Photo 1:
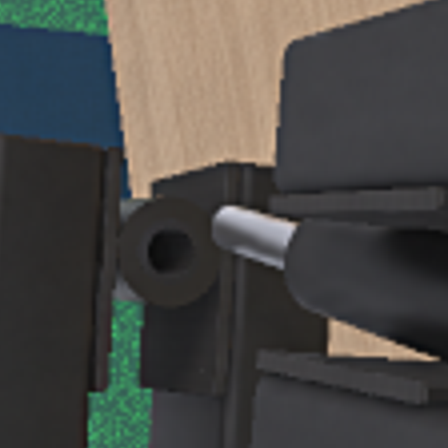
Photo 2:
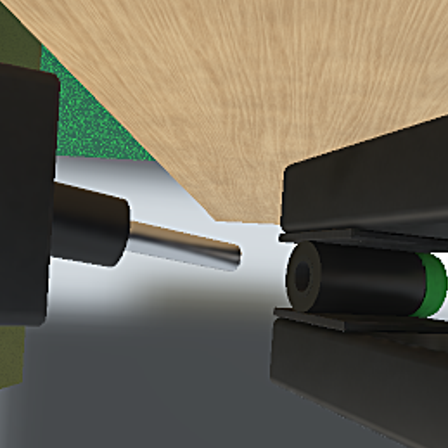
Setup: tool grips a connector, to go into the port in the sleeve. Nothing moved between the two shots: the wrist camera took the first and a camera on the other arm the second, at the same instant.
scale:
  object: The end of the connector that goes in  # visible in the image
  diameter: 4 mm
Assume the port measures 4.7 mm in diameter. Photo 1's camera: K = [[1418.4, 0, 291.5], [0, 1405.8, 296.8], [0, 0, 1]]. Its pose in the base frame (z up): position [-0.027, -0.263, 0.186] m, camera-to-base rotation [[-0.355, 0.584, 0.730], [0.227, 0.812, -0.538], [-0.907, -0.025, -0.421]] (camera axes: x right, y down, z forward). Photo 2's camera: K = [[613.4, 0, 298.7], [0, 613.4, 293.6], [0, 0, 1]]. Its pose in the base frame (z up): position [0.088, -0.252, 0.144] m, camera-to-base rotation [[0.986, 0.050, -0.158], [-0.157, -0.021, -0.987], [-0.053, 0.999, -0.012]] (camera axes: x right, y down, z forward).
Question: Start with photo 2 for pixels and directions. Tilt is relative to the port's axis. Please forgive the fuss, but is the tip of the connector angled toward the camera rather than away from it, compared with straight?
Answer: No
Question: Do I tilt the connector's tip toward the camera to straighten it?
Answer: Yes.
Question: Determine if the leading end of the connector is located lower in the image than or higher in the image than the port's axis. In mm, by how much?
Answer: Higher, 2 mm
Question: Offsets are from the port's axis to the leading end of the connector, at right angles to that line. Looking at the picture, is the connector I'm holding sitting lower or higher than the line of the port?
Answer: higher
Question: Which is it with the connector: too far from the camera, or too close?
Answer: Too far from the camera, 3 mm.
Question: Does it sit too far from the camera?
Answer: Yes.
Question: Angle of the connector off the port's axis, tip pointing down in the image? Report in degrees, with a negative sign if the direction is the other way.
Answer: 6.3
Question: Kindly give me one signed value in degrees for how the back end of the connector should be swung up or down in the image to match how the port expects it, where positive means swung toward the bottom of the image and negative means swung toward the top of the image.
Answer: +6.3°
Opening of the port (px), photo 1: (170, 251)
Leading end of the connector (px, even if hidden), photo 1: (228, 226)
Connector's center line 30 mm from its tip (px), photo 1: (418, 287)
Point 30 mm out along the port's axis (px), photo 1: (303, 256)
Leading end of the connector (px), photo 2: (236, 258)
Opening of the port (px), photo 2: (302, 276)
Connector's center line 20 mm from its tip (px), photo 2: (100, 229)
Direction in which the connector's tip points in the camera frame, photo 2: [0.78, 0.15, 0.60]
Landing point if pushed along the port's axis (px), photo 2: (295, 263)
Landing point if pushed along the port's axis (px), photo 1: (190, 227)
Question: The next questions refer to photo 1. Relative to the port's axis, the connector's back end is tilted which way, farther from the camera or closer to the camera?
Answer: Farther
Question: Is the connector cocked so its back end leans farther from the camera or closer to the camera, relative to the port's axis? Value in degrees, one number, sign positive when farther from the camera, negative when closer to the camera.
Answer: 5.6
